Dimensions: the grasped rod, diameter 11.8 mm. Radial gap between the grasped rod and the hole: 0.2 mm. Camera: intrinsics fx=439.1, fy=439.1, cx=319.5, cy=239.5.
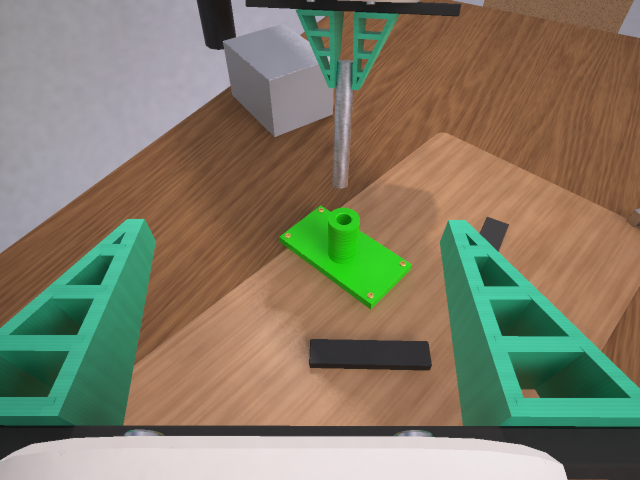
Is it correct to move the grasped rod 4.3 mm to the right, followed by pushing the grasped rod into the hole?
No. Swing the grasped rod's tail end 19° toward the viewer, pivoting on its tip. Then make that move, and push it straight in.
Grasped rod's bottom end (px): (339, 185)
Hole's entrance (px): (343, 218)
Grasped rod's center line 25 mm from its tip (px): (341, 152)
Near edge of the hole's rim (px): (343, 224)
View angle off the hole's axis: 44°
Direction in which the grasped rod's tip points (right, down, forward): [-0.03, 0.87, 0.50]
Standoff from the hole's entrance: 34.7 mm
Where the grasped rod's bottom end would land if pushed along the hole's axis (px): (338, 218)
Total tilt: 19°
